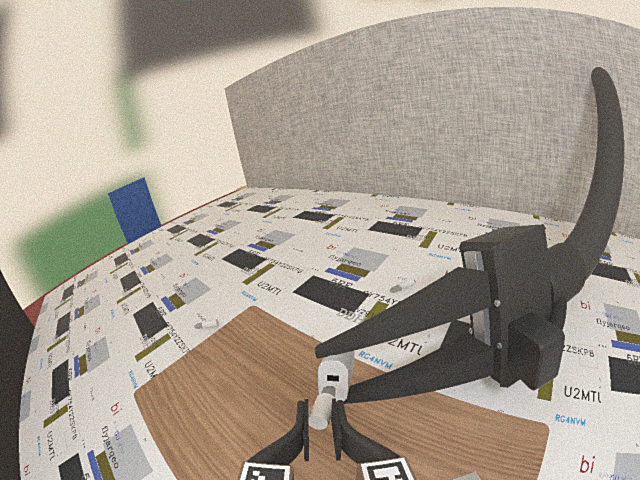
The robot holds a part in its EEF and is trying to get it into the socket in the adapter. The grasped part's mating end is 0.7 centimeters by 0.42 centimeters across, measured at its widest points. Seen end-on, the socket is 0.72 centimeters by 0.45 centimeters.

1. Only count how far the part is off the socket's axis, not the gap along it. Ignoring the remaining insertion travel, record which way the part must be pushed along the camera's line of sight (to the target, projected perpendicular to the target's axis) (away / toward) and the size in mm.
Toward, 2.3 mm
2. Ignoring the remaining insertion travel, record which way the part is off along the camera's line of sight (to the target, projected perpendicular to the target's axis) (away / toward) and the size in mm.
Away, 2.3 mm
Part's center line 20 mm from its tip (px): [323, 406]
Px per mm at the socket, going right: 1.6
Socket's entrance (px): [333, 378]
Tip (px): [330, 387]
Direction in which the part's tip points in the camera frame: [0.22, 0.00, 0.98]
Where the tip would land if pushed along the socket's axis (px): [332, 381]
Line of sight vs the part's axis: 34.5°
